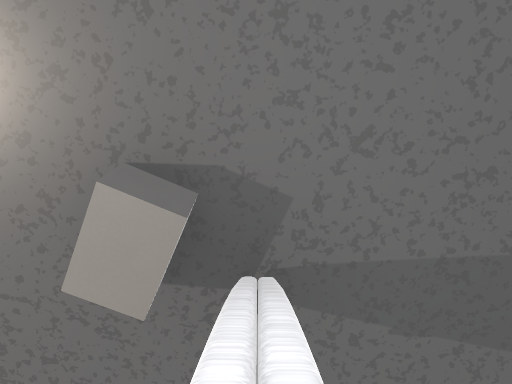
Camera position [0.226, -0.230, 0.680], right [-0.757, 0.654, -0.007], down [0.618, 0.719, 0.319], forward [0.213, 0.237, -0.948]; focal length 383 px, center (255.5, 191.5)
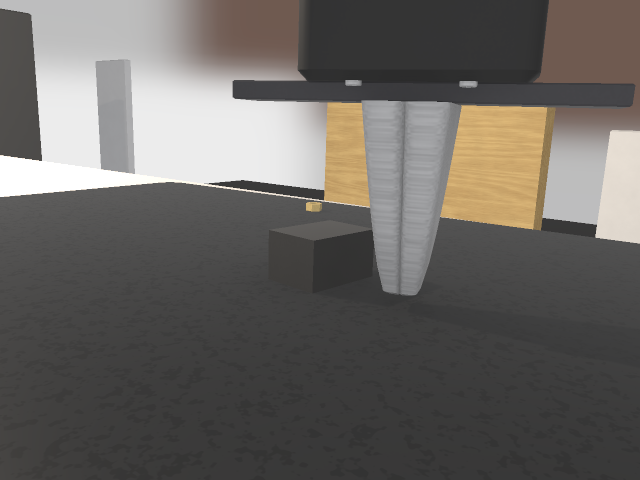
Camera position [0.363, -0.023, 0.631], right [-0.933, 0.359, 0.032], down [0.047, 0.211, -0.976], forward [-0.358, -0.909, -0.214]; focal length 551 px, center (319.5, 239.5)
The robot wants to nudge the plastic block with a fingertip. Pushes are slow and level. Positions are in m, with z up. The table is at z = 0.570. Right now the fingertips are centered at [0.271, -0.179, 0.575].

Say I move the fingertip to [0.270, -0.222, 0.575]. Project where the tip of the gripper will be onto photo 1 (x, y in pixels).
[161, 190]

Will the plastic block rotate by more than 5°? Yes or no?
Yes
